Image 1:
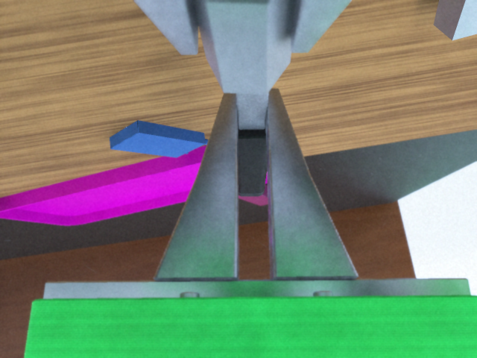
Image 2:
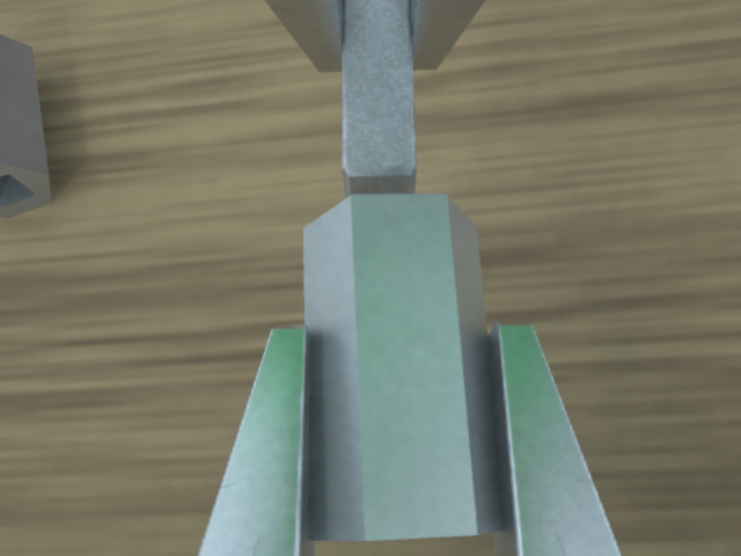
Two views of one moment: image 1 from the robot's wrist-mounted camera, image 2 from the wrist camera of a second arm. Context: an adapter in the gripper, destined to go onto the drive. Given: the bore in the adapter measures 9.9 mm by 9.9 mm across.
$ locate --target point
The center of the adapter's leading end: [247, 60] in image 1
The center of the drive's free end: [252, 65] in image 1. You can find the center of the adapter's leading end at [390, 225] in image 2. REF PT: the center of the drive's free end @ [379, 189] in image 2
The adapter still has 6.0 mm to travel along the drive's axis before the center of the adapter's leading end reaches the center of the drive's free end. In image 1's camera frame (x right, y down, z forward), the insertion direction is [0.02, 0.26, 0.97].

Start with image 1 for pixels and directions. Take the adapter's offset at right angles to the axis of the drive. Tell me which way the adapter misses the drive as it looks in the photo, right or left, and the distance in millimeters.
Left, 1.2 millimeters
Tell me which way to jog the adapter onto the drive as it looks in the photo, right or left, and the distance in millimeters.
Right, 1.2 millimeters
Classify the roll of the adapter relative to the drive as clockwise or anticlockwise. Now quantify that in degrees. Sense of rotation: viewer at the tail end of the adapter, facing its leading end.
anticlockwise, 25 degrees
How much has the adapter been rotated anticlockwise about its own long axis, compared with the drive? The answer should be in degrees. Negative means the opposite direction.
25
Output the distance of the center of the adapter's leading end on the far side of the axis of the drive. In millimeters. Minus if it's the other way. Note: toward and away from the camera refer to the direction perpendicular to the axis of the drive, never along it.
-2.2
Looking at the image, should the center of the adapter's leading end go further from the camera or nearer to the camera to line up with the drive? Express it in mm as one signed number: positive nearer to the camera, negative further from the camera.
-2.2
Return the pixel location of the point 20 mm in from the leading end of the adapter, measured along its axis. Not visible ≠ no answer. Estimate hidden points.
[244, 14]
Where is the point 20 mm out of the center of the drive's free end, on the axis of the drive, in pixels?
[253, 21]
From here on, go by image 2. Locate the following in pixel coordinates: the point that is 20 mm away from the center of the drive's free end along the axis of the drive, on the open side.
[382, 337]
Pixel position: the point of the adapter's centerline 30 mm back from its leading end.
[405, 472]
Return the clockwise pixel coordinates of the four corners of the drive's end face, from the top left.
[347, 176], [411, 174], [409, 201], [350, 202]
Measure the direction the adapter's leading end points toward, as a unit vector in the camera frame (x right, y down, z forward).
[-0.05, -0.95, 0.32]
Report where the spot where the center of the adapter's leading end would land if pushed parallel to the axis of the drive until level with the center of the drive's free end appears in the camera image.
[389, 181]
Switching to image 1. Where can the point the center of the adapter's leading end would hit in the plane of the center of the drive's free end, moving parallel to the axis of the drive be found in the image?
[247, 72]
